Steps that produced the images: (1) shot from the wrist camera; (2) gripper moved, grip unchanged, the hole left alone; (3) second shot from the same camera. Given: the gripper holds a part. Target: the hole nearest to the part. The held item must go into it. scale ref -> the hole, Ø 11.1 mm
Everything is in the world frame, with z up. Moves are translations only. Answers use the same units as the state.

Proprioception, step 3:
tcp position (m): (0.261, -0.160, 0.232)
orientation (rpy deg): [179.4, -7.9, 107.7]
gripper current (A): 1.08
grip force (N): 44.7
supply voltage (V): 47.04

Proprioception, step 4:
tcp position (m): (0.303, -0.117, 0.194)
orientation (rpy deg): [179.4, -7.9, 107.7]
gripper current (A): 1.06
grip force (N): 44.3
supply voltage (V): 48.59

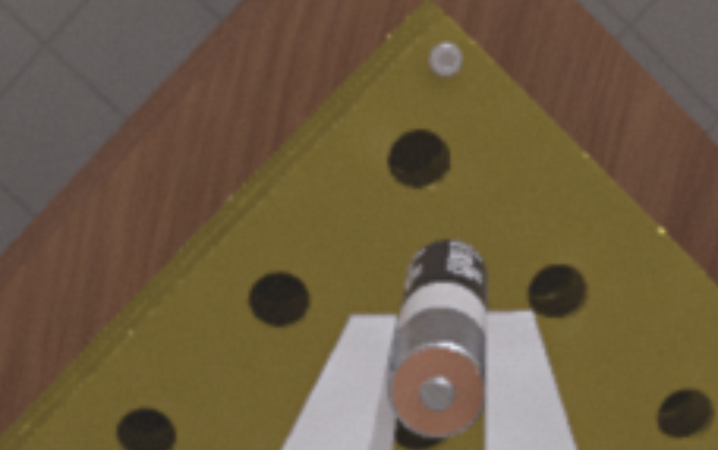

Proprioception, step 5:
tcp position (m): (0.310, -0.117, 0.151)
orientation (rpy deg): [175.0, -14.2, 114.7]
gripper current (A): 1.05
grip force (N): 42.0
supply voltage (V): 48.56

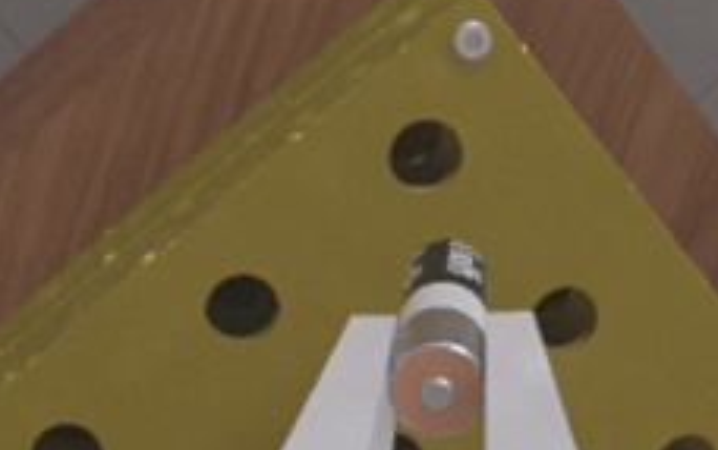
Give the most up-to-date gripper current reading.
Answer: 1.05 A
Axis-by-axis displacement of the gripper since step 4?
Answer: (0.007, 0.000, -0.043)
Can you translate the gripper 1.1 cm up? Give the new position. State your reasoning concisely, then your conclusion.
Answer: Now at (0.310, -0.117, 0.151)
Move by (0.000, 0.000, 0.011)
x: 0.310 + 0.000 = 0.310
y: -0.117 + 0.000 = -0.117
z: 0.151 + 0.011 = 0.162
=> (0.310, -0.117, 0.162)
